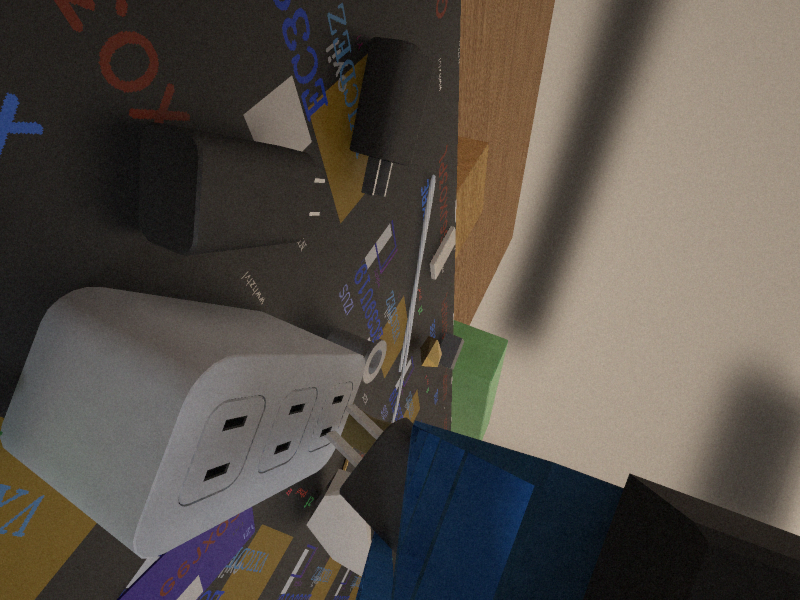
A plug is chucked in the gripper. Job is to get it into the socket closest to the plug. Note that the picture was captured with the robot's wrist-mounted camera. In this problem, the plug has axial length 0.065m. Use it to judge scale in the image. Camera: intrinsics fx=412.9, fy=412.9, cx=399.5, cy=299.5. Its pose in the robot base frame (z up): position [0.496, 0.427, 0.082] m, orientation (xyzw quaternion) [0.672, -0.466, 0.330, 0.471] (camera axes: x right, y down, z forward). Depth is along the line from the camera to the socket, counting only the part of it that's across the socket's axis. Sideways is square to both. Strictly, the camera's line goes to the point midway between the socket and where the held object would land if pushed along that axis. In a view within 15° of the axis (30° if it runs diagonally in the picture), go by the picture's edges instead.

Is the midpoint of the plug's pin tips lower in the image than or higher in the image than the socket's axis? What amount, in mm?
0.0 mm

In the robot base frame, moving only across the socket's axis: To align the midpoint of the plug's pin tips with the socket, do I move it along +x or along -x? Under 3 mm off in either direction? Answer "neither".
neither

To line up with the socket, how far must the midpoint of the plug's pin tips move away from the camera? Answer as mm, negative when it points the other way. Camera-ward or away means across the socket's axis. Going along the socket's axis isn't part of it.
0.0

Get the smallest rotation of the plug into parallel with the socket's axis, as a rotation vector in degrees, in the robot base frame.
[0, 17, 0]

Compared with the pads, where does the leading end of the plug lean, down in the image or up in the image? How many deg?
17.1 degrees up

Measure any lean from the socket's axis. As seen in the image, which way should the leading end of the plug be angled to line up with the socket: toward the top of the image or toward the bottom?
bottom

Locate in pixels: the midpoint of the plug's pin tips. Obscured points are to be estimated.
(339, 419)

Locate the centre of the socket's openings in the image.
(332, 415)

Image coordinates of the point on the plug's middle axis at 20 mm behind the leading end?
(378, 457)

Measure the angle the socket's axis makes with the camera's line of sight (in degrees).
68.1

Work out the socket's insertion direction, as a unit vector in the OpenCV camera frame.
[-0.88, -0.33, 0.34]

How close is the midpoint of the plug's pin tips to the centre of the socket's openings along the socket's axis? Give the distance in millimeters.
3.2 mm

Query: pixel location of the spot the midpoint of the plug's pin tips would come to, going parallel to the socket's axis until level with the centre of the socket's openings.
(332, 415)

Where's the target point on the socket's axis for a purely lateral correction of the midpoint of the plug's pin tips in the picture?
(339, 419)
